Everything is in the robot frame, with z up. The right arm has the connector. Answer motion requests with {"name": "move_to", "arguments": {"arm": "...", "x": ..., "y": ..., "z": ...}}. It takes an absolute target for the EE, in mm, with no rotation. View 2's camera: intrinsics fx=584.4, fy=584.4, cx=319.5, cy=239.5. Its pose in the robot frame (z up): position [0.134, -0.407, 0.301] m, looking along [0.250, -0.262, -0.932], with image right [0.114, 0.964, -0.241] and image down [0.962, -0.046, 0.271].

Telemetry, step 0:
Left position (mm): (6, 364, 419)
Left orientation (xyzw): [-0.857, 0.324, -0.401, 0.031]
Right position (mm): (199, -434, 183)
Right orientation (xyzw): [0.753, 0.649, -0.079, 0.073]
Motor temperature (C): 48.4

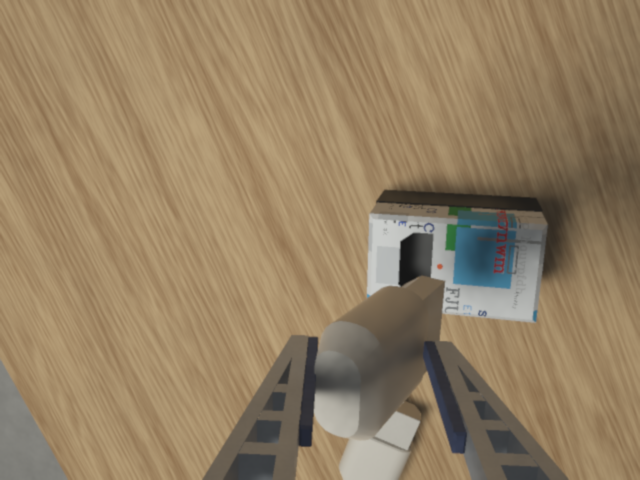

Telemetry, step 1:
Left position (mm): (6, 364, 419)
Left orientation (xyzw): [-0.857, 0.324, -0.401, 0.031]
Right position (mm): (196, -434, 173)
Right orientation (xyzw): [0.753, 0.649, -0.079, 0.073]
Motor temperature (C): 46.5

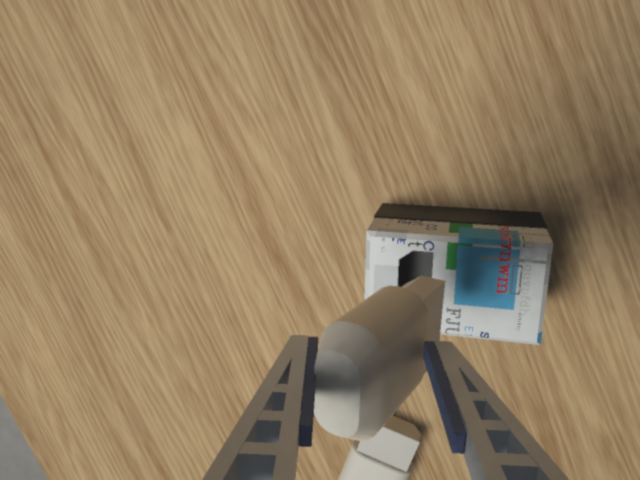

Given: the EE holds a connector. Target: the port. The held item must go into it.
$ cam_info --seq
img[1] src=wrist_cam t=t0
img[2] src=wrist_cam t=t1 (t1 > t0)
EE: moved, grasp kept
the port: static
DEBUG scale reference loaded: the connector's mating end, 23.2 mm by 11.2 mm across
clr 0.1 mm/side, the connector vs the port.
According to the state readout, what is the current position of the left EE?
(6, 364, 419)

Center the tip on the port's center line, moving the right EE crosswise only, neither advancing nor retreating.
{"name": "move_to", "arguments": {"arm": "right", "x": 199, "y": -440, "z": 173}}
